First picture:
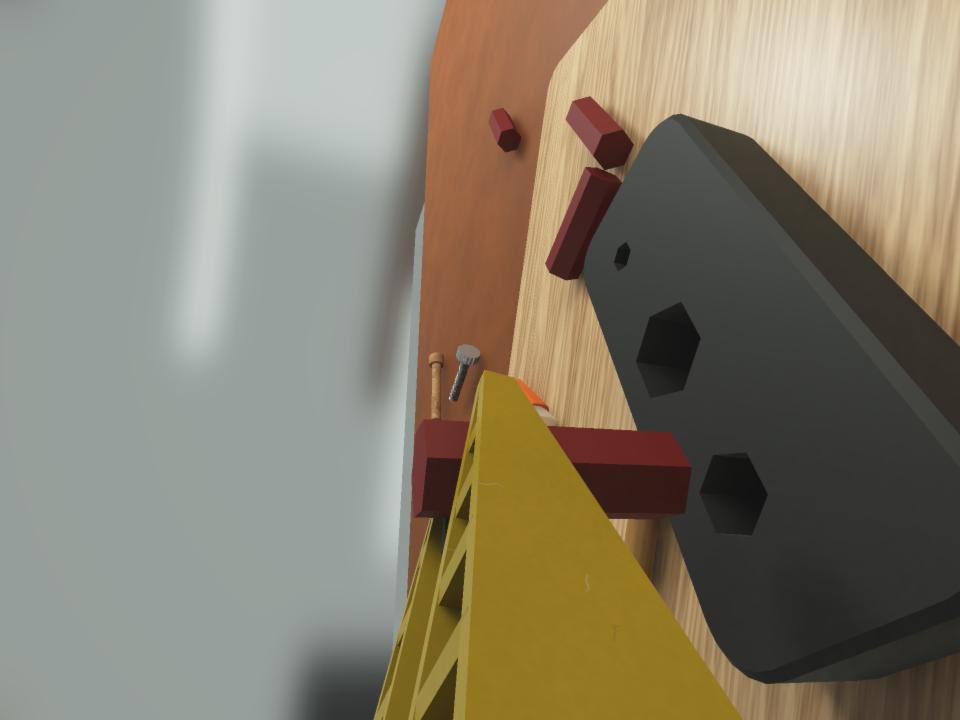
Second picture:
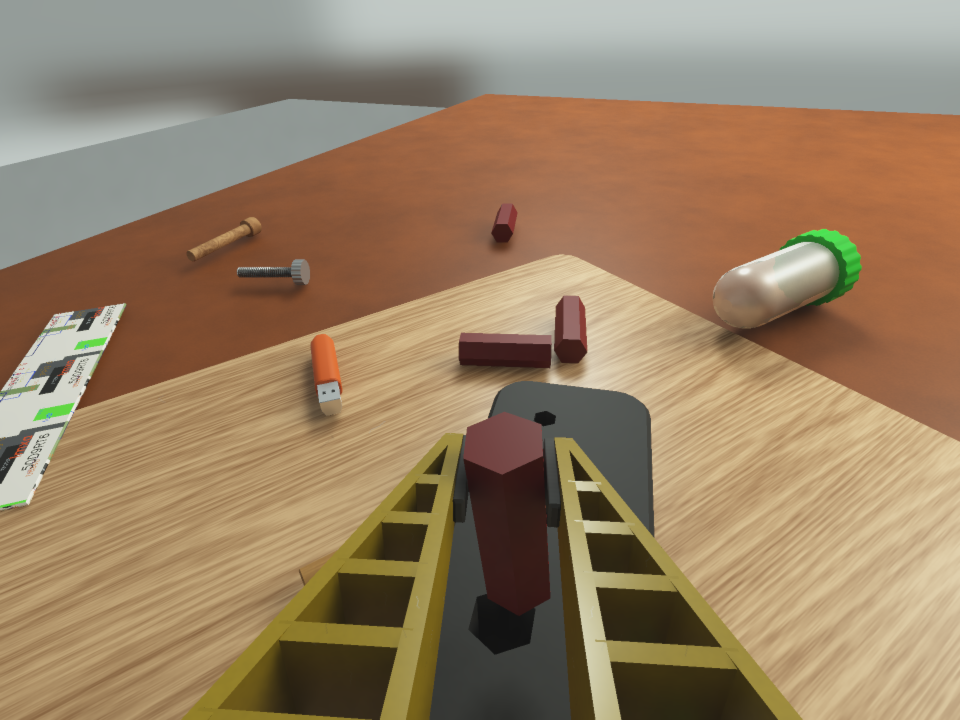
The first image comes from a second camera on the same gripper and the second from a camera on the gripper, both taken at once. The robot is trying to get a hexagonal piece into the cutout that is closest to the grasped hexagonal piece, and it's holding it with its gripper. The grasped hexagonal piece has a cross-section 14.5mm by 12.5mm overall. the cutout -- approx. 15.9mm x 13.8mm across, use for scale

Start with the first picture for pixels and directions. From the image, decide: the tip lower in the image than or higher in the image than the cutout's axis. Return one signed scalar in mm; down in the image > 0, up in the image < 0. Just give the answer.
-2

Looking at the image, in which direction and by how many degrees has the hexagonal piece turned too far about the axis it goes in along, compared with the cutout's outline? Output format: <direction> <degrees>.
counterclockwise 10

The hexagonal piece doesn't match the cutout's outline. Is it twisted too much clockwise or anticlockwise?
anticlockwise

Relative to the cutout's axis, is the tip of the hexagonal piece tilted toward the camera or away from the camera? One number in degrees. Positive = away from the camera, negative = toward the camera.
-3

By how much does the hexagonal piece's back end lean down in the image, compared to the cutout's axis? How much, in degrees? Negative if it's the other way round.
3

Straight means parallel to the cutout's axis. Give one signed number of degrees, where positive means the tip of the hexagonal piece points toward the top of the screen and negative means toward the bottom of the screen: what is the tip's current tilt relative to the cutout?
3

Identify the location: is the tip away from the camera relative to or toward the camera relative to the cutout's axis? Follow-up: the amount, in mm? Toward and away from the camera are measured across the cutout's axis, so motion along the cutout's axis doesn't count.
toward, 3 mm

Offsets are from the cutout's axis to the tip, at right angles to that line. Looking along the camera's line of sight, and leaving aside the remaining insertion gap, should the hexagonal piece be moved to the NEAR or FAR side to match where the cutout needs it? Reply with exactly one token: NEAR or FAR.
FAR
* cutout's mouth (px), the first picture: (731, 493)
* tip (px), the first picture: (664, 476)
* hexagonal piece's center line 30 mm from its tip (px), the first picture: (484, 470)
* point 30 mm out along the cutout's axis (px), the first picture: (576, 480)
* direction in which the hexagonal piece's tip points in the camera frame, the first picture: [0.97, 0.08, 0.24]
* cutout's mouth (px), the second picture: (502, 619)
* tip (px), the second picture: (519, 581)
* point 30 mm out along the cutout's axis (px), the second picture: (501, 534)
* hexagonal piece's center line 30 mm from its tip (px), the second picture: (507, 482)
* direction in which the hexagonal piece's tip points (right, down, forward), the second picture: [0.11, 0.81, 0.57]
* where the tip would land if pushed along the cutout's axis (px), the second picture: (518, 623)
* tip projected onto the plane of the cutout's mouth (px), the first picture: (744, 483)

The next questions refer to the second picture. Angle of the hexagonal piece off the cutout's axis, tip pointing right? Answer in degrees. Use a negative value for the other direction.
4

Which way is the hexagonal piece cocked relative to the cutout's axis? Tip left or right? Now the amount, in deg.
right, 4°
